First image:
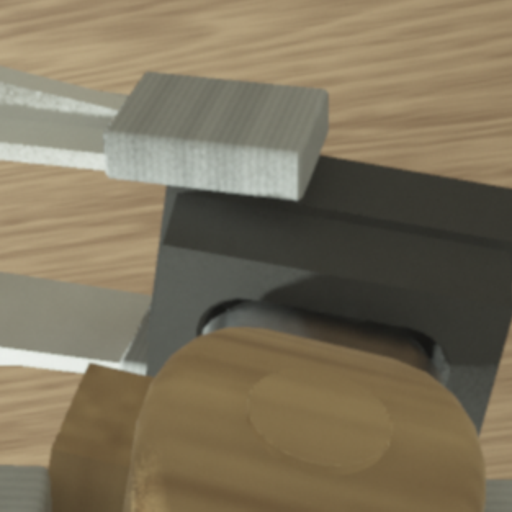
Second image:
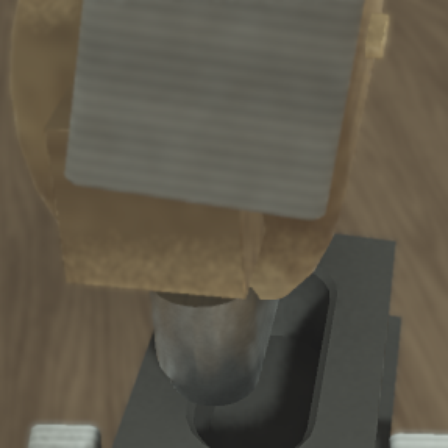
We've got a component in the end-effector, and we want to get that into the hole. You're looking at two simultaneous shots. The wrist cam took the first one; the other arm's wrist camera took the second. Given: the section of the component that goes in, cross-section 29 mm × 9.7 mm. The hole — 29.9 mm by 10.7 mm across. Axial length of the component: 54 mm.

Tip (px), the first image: x=325, y=345
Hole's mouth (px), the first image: x=322, y=351
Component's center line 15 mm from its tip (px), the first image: x=311, y=422
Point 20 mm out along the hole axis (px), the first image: x=310, y=469
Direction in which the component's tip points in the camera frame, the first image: [0.16, -0.38, 0.91]
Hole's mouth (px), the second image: x=266, y=346
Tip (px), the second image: x=232, y=318
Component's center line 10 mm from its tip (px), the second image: x=227, y=236
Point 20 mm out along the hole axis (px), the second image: x=274, y=176
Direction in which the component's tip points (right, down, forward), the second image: [0.06, 0.89, 0.45]
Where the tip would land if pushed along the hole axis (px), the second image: x=232, y=341
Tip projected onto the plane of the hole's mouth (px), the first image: x=326, y=329
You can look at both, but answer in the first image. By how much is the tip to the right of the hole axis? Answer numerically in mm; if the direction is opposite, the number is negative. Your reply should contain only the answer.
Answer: 0.3
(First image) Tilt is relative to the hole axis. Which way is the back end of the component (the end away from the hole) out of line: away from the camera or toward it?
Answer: Toward it
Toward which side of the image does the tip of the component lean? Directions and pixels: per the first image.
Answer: Right
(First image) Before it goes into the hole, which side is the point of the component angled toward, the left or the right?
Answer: It's angled toward the right.
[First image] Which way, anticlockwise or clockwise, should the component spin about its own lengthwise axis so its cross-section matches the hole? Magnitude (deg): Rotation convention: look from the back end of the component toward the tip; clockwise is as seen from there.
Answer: 1 degree anticlockwise
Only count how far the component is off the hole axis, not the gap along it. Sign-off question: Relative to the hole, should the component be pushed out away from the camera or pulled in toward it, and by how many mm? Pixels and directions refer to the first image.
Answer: Out away from the camera, 3.5 mm
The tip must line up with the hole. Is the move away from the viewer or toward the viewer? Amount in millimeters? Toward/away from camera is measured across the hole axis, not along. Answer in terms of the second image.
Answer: 0.5 mm toward
